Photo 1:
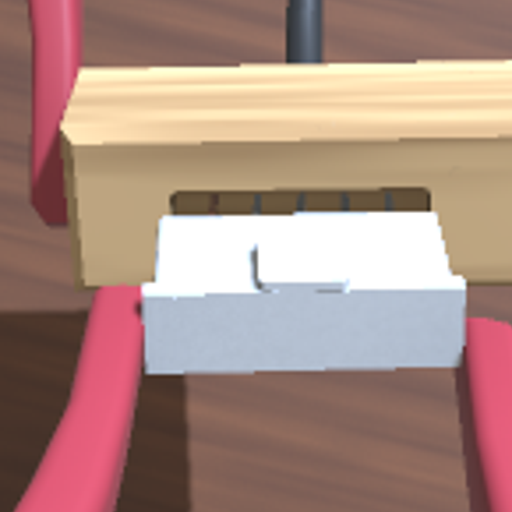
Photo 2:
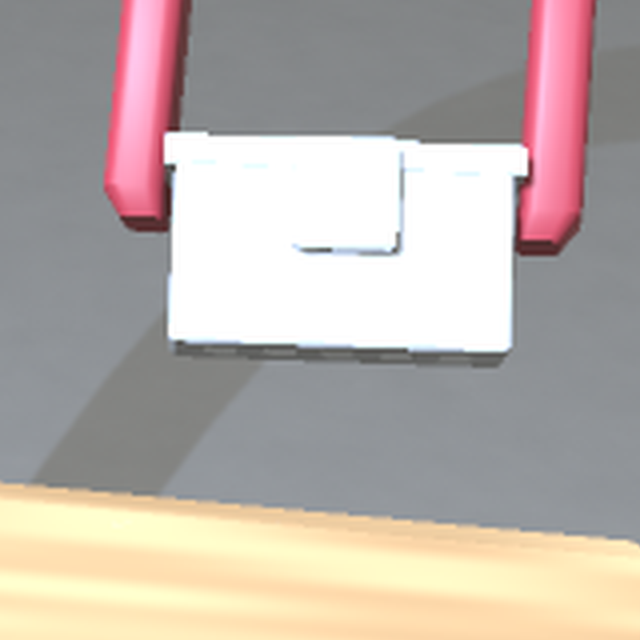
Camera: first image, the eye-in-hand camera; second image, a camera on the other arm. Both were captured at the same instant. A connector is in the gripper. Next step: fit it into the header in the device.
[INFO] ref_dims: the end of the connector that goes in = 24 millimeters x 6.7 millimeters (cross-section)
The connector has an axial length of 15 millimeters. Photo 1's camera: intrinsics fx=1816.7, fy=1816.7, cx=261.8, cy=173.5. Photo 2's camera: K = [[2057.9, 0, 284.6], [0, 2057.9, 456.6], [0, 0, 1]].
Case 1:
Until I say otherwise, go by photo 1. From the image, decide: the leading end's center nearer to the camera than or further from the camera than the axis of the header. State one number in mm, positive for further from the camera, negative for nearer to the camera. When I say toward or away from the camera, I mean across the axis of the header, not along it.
-3.5
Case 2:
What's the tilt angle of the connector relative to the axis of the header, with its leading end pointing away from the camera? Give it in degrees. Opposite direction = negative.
-0.1
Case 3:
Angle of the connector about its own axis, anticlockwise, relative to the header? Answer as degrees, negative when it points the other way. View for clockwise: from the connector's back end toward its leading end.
-1.1
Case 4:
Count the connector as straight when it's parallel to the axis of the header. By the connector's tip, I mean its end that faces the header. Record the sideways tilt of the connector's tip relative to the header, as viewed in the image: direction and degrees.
Left, 3.3°
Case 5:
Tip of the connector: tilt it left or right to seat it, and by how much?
Right by 3.3°
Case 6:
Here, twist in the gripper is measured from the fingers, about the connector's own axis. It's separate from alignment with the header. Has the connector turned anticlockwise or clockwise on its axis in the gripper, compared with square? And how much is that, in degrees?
6.0° anticlockwise
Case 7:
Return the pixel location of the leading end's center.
(297, 247)
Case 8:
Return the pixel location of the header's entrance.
(300, 223)
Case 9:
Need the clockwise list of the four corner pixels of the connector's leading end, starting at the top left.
(157, 216), (436, 209), (434, 278), (161, 284)
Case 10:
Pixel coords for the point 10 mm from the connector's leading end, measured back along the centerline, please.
(302, 303)
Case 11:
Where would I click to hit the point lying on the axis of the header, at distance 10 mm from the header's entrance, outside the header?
(298, 273)
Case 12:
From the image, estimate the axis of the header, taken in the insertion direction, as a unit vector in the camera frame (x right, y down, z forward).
[0.04, -0.42, 0.91]
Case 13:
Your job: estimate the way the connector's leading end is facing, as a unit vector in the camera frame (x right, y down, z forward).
[-0.02, -0.42, 0.91]
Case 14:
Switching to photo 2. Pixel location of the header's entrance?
(321, 525)
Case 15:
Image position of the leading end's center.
(338, 354)
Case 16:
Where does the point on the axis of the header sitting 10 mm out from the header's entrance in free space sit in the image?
(333, 388)
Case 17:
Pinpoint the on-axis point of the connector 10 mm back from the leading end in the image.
(342, 217)
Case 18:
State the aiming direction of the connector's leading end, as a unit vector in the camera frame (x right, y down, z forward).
[-0.03, 0.99, -0.13]
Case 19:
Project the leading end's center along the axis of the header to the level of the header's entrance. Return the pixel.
(324, 520)
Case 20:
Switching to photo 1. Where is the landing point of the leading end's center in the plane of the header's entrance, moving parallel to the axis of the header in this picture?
(300, 189)
